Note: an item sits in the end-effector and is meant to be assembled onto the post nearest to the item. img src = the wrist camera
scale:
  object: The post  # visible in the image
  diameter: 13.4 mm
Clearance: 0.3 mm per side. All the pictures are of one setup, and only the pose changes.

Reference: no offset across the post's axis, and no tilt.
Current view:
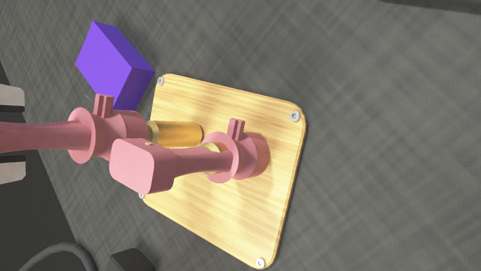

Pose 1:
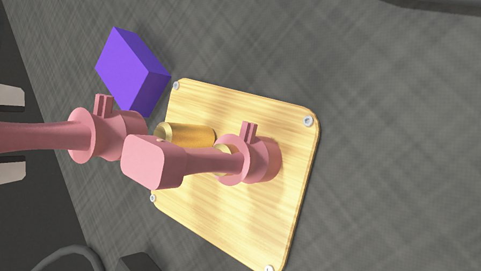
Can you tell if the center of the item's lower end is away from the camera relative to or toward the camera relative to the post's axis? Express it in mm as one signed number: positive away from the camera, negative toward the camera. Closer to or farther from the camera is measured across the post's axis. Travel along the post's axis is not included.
+3.4
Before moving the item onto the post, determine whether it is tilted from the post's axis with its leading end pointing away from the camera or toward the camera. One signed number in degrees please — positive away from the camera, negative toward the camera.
+3
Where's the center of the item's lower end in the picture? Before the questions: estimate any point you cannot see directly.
(132, 134)
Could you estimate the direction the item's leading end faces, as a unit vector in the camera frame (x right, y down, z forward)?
[0.59, -0.01, 0.81]

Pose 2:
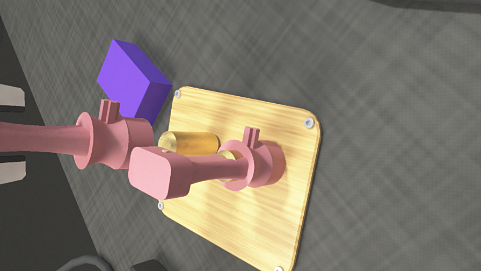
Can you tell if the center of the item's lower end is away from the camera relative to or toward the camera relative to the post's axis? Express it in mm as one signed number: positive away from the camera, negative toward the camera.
-5.9
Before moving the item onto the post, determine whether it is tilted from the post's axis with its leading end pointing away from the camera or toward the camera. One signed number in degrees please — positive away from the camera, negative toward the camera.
-8
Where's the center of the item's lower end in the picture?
(141, 143)
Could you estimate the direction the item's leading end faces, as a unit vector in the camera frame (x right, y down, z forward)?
[0.73, 0.06, 0.68]

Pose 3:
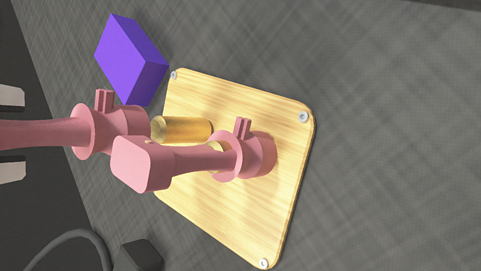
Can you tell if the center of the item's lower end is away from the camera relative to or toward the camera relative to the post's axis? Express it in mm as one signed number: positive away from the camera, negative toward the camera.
-1.9
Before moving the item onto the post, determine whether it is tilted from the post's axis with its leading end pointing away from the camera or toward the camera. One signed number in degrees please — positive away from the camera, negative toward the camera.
-1
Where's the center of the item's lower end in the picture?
(137, 129)
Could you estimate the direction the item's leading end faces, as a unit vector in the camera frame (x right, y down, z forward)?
[0.66, -0.04, 0.75]

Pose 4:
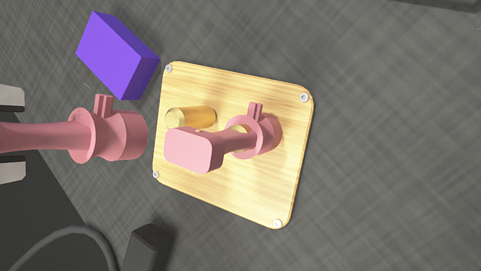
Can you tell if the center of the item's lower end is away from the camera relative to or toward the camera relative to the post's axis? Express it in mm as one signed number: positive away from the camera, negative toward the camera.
-0.1
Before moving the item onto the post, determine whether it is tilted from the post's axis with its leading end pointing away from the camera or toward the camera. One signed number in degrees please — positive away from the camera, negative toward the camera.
-6
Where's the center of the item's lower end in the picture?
(132, 134)
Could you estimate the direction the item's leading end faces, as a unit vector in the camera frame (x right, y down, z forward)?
[0.59, -0.01, 0.81]

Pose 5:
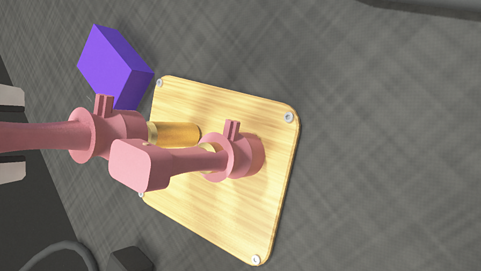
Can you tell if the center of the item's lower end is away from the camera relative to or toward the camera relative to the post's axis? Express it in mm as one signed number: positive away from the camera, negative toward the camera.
-5.1
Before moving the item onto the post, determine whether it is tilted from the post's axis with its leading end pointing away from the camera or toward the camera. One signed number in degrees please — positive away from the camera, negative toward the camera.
0
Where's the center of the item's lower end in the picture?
(133, 134)
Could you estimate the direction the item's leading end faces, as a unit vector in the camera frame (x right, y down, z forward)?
[0.60, -0.01, 0.80]

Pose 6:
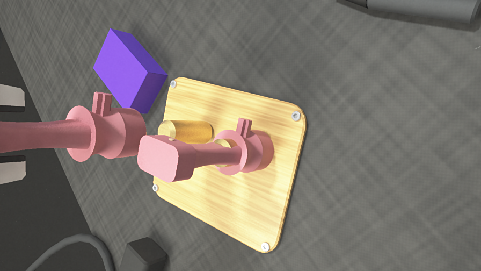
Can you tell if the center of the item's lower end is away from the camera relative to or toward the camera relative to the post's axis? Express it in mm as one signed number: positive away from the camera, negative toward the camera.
-7.2
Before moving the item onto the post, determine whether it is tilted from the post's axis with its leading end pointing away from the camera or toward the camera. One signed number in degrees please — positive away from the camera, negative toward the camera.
+2
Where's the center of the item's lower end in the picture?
(130, 132)
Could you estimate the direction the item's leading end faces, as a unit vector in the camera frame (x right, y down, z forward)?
[0.56, -0.03, 0.83]

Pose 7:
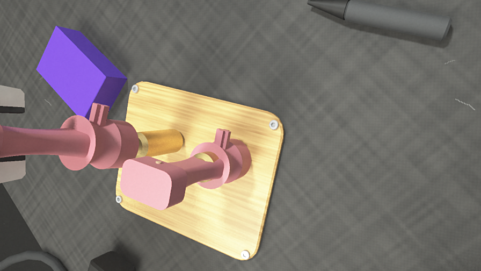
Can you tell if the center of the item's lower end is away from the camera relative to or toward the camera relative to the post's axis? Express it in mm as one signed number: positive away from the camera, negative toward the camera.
-1.0
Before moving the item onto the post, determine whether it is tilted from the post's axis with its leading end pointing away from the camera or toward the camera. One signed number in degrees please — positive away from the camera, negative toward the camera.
+1
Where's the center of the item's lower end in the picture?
(121, 144)
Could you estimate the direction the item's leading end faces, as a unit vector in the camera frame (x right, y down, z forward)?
[0.43, 0.05, 0.90]
